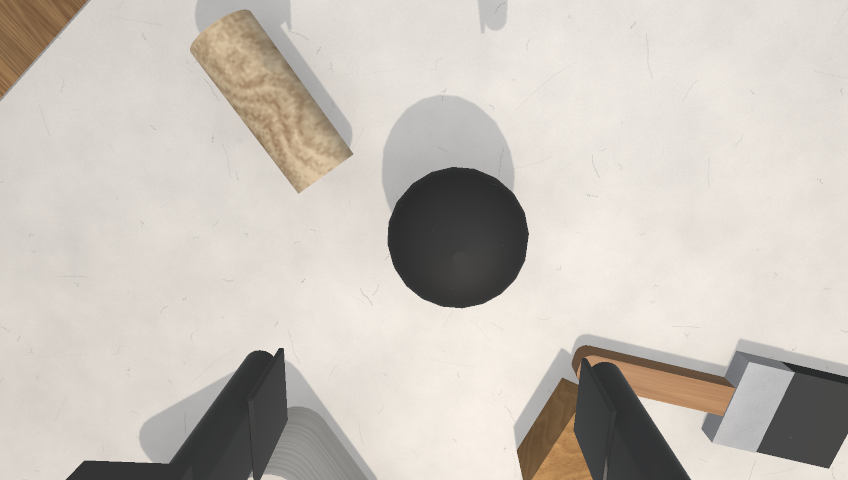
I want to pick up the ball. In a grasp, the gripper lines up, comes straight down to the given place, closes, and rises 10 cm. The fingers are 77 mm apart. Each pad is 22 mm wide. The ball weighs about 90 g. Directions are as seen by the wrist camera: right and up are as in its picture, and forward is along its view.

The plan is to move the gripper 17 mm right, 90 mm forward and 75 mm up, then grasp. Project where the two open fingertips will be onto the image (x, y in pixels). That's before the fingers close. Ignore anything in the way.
(379, 155) and (556, 160)

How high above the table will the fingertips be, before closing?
43 mm

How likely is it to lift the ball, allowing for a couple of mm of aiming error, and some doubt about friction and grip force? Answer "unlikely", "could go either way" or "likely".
unlikely

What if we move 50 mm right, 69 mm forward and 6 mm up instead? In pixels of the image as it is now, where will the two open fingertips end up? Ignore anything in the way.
(457, 321) and (653, 328)
